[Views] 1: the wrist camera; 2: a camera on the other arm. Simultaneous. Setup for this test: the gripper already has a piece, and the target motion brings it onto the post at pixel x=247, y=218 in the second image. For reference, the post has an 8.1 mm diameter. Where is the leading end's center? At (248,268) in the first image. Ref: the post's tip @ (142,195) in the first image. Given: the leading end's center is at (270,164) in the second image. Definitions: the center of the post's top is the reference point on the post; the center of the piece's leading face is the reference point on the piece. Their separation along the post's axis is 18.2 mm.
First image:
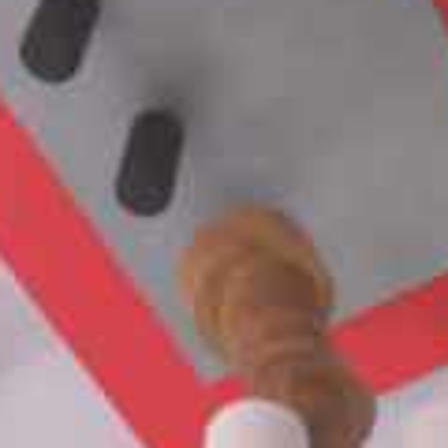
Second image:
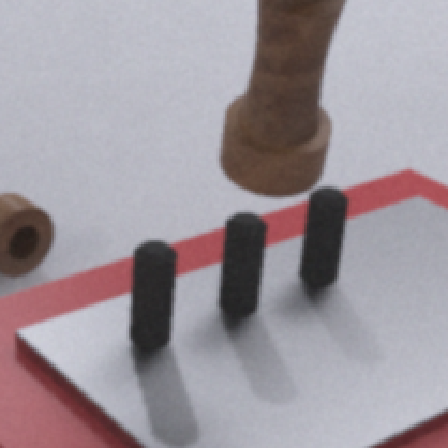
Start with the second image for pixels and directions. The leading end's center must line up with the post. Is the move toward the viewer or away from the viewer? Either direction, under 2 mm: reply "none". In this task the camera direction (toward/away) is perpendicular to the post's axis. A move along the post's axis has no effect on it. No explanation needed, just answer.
away
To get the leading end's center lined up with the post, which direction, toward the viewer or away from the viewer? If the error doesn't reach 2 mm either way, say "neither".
away
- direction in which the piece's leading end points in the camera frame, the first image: [-0.27, -0.59, 0.76]
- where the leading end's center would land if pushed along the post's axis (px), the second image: (260,257)
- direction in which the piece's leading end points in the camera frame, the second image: [-0.02, 0.73, 0.68]
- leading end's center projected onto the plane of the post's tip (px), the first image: (255,203)
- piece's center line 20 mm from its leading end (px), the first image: (286,353)
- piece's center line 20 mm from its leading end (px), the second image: (288,68)
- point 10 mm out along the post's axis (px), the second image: (252,170)
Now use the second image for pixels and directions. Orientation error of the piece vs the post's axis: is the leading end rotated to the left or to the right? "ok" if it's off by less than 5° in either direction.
ok
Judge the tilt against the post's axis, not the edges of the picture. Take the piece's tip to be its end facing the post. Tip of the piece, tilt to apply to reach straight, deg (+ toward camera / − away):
15.7°
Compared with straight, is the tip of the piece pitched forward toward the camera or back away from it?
The tip is pitched back away from the camera.
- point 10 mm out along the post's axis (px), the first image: (134,229)
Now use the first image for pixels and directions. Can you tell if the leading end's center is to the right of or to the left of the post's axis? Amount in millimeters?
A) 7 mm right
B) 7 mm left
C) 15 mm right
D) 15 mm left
C
